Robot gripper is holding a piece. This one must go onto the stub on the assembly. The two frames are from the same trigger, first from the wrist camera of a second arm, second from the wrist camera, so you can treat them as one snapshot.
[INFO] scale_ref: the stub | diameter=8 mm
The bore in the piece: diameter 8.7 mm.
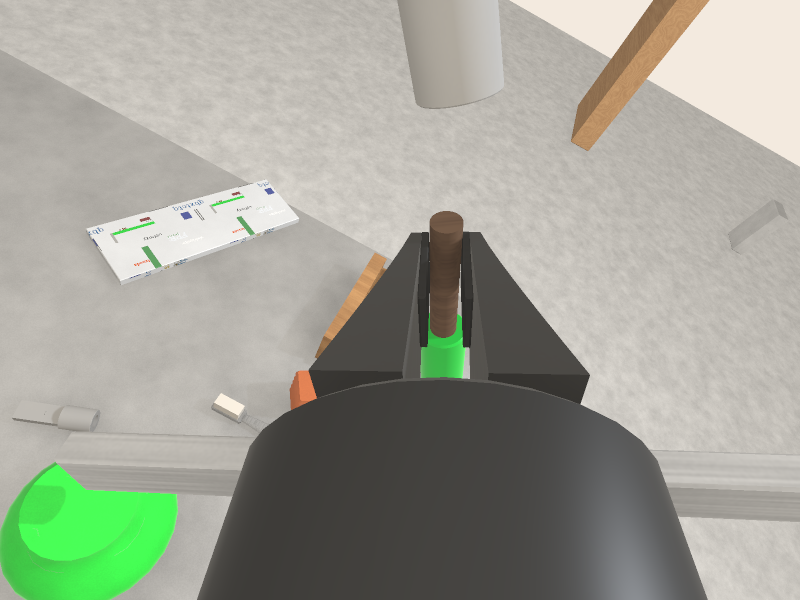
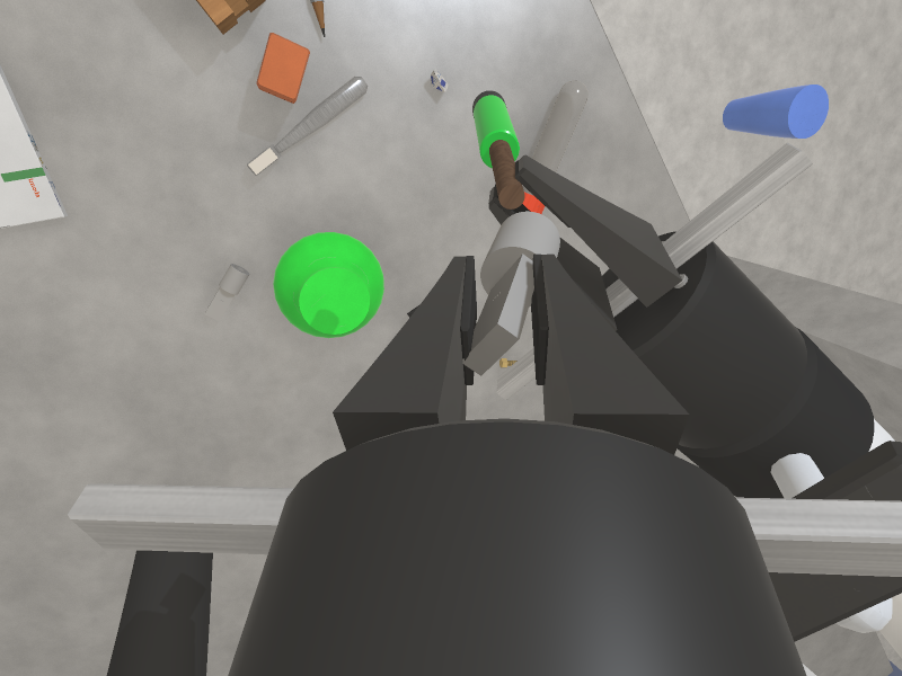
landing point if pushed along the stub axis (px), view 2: [515, 193]
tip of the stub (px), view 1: [446, 221]
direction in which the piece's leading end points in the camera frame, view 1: [0.21, 0.79, 0.58]
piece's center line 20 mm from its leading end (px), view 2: [514, 279]
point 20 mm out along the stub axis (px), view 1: [448, 146]
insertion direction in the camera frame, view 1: [0.05, 0.64, 0.77]
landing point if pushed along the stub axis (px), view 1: [453, 221]
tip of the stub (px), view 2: [511, 197]
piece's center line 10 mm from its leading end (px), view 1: [451, 34]
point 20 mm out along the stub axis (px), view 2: [519, 226]
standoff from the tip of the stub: 31 mm
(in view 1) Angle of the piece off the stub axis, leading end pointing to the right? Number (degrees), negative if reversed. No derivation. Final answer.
10
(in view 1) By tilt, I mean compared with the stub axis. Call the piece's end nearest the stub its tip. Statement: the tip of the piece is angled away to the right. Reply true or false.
true
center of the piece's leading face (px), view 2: [528, 240]
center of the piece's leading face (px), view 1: [459, 94]
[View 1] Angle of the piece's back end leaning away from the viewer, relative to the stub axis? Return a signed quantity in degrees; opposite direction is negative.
13
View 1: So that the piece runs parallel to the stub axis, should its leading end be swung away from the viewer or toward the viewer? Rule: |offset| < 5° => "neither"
away
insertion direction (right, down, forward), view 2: [-0.01, -0.62, 0.78]
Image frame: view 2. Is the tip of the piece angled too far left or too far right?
Too far right
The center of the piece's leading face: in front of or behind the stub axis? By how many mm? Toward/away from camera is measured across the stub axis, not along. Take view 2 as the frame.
1 mm in front
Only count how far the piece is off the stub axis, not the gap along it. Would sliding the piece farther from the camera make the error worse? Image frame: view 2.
No
